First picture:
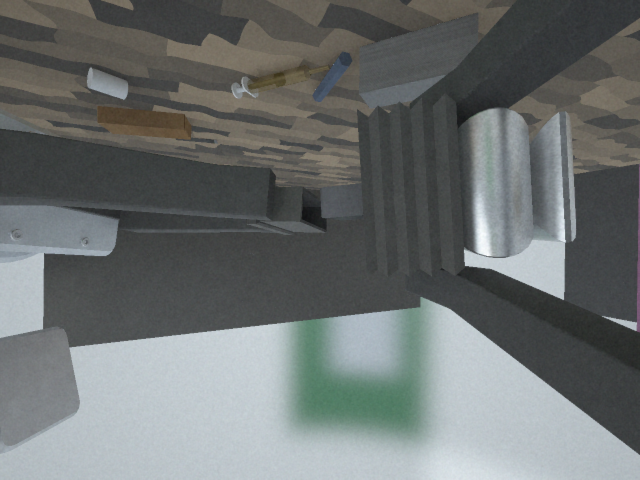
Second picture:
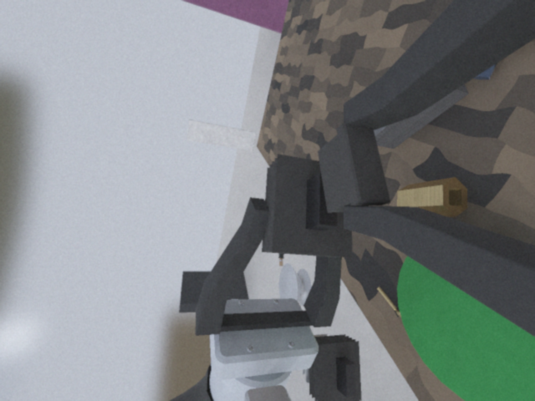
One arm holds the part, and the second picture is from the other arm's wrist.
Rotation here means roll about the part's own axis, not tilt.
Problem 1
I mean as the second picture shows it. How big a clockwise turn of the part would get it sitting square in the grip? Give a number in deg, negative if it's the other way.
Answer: -2
